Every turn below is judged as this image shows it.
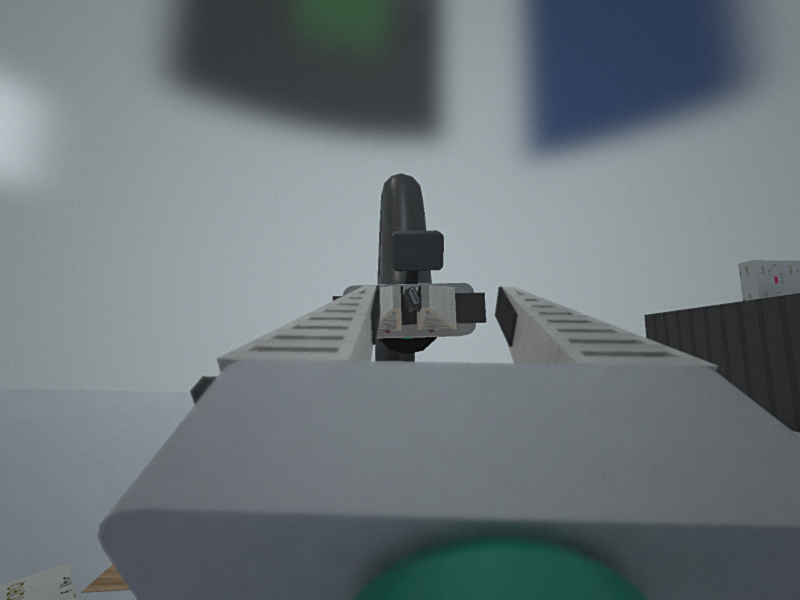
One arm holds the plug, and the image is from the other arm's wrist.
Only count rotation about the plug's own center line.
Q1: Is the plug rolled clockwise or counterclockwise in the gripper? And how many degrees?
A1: Counterclockwise, 23°
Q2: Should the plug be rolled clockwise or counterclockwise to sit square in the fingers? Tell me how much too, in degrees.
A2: Clockwise, 23°
